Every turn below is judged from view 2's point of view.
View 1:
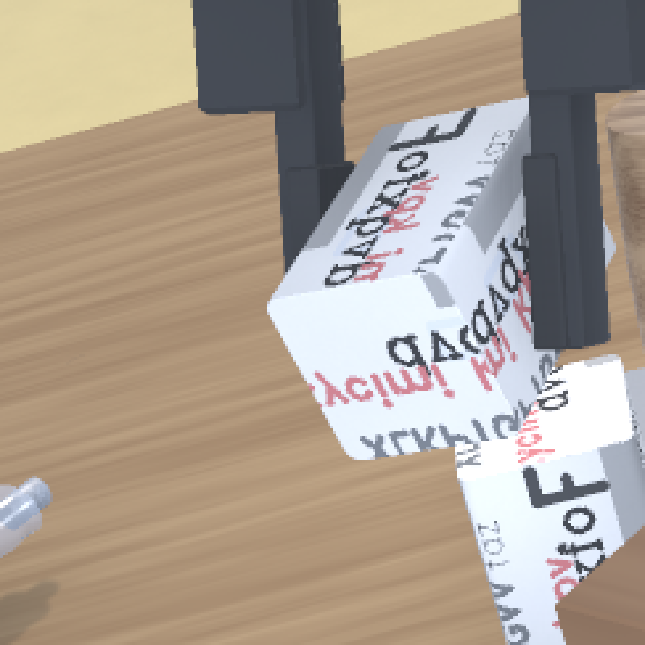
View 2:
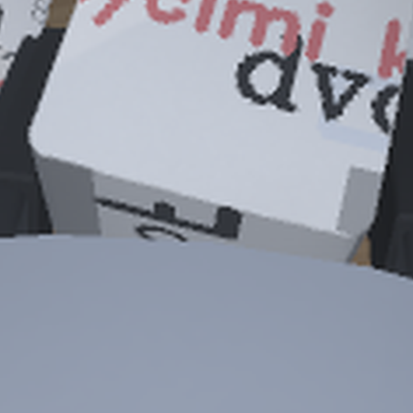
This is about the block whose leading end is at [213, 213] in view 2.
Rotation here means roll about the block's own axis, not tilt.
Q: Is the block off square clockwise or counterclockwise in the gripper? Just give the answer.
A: Clockwise

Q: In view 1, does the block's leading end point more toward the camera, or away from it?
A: Toward

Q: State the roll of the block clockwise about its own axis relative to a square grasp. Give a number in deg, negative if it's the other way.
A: 9
